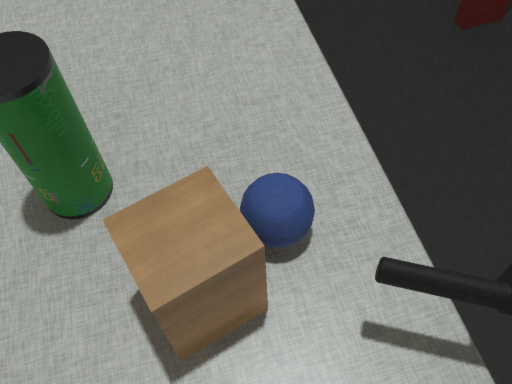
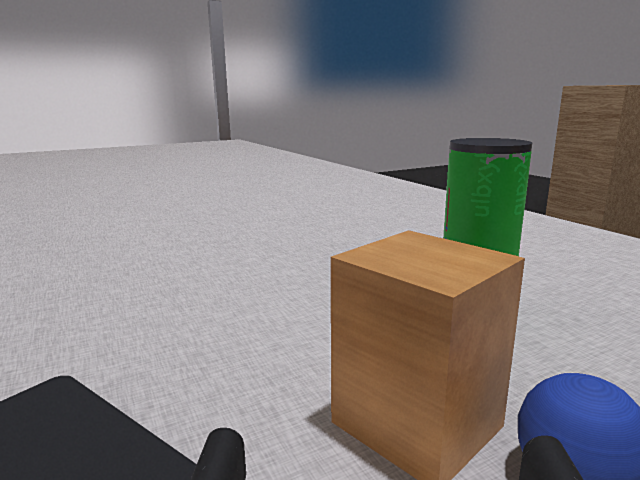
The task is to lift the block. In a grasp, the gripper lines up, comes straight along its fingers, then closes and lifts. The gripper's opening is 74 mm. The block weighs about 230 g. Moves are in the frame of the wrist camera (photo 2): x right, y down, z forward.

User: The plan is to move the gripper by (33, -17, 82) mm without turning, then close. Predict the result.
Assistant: It slips out as the fingers close.

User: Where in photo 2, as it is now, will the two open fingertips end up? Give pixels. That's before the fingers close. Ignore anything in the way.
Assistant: (347, 334) and (514, 337)
